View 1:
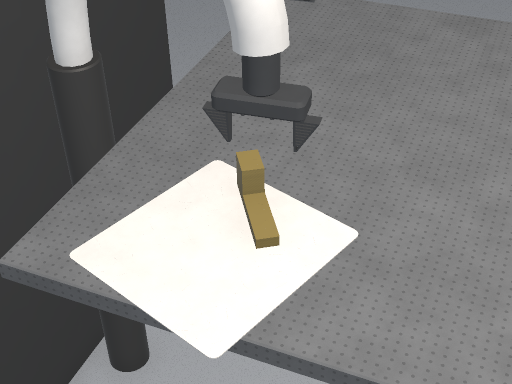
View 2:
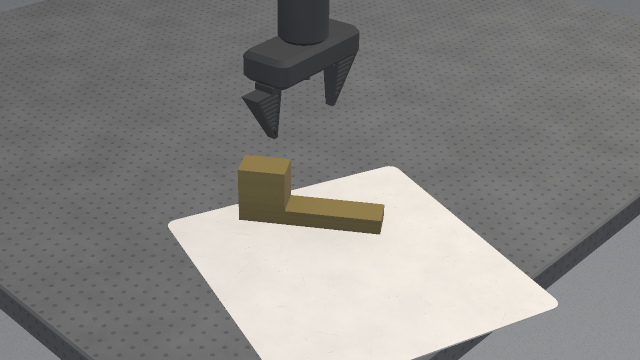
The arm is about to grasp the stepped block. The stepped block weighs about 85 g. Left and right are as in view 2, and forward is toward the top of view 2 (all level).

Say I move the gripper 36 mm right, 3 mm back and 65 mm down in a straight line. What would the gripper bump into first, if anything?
Nothing
